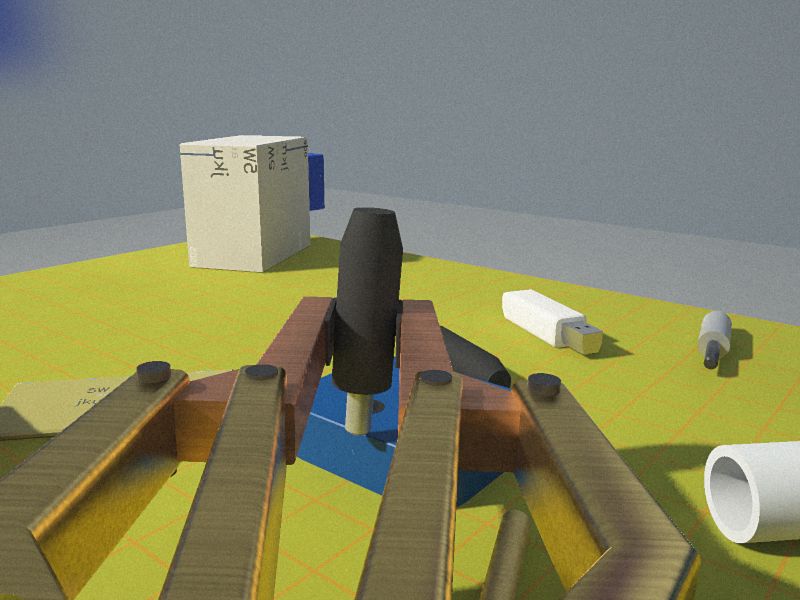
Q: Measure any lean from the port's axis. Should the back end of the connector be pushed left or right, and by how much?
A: Left, 4°
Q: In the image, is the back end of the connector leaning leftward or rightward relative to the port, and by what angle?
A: Rightward, 4°
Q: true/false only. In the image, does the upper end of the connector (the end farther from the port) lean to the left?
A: false
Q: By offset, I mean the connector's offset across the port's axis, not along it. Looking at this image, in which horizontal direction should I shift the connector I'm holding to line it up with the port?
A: To the right.
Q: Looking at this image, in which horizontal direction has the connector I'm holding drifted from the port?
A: To the left.
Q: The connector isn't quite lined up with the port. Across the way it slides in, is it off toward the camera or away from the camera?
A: toward
